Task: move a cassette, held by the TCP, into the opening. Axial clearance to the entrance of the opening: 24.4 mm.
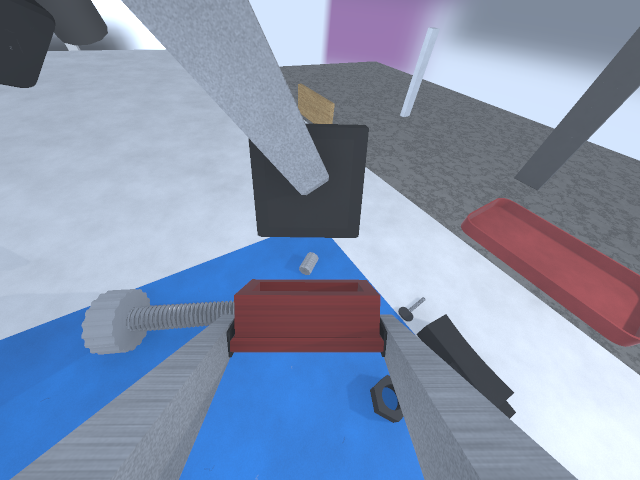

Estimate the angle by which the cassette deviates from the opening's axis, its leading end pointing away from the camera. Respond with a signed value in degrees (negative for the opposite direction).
+19.4
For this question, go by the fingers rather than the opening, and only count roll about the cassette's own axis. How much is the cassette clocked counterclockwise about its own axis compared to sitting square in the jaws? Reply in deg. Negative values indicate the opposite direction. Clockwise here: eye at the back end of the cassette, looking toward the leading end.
0.0
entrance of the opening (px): (308, 286)
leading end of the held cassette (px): (308, 234)
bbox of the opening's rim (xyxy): [251, 282, 364, 291]
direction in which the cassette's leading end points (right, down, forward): [-0.02, 0.92, 0.40]
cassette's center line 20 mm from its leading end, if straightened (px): (308, 189)
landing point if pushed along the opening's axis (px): (308, 286)
